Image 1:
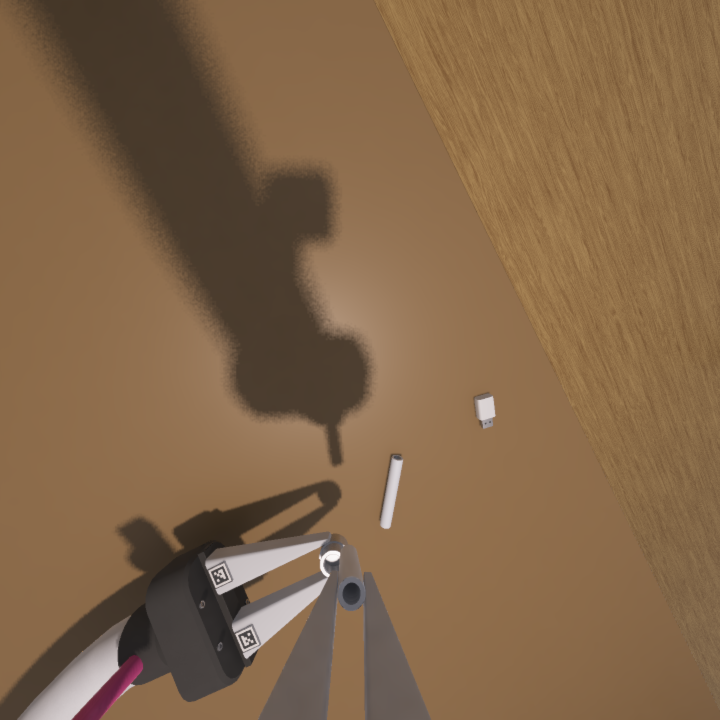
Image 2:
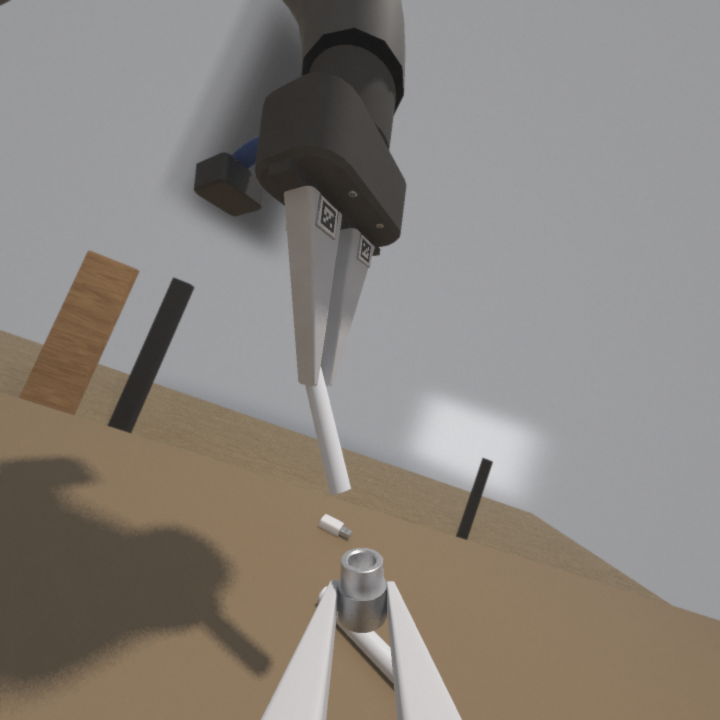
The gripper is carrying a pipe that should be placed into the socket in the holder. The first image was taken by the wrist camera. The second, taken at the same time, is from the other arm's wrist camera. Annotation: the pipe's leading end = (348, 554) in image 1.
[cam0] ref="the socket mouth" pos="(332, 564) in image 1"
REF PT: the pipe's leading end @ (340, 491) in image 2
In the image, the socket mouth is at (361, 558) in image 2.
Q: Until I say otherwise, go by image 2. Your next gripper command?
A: Swing the pipe's back end 14.5° right and 10.6° to the near side, pivoting on its tip. Move the pipe 11.0 mm right and 20.6 mm to the near side. Then push it straight in.
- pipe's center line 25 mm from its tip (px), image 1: (349, 563)
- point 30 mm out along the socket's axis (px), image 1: (329, 590)
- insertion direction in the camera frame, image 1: [-0.02, 0.11, 0.99]
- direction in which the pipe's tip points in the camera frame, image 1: [-0.05, 0.41, 0.91]
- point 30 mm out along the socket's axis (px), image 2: (361, 494)
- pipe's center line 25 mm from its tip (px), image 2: (329, 446)
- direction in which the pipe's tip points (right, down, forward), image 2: [0.26, 0.93, -0.26]
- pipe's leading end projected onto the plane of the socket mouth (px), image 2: (340, 537)
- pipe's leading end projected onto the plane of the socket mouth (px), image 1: (349, 537)

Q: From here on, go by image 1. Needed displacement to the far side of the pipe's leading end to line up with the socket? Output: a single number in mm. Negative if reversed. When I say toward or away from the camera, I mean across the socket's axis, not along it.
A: 20.7

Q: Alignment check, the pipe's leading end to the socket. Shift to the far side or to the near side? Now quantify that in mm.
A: far side, 20.7 mm
